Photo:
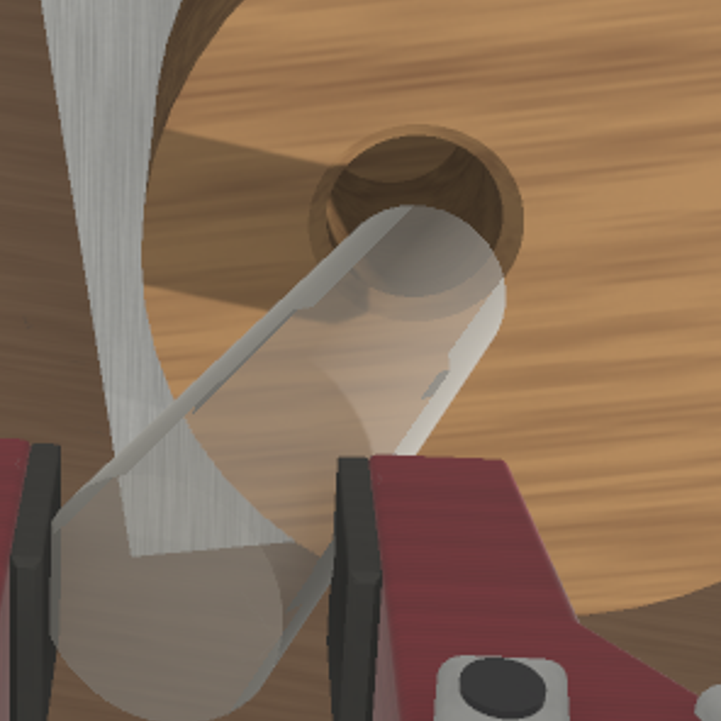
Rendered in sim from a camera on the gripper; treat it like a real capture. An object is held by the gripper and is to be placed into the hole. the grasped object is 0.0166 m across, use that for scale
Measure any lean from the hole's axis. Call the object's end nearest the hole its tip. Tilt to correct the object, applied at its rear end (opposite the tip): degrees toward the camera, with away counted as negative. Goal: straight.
-12°

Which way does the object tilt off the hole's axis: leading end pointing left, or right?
right

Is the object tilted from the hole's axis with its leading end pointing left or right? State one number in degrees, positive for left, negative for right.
-16

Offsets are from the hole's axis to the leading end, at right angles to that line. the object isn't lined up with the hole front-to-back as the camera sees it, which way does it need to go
forward, toward the camera

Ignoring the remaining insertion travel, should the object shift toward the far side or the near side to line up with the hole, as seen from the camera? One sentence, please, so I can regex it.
It should shift toward the near side.
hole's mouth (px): (415, 224)
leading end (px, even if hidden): (421, 286)
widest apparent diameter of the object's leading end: 157 px
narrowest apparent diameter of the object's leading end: 143 px
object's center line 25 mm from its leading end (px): (353, 367)
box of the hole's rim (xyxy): [327, 142, 505, 304]
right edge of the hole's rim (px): (503, 207)
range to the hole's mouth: 19.7 cm
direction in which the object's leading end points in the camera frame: [0.37, -0.16, 0.91]
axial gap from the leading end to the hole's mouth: 6.0 mm
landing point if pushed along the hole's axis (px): (416, 260)
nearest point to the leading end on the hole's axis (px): (421, 249)
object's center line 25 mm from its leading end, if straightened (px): (448, 413)
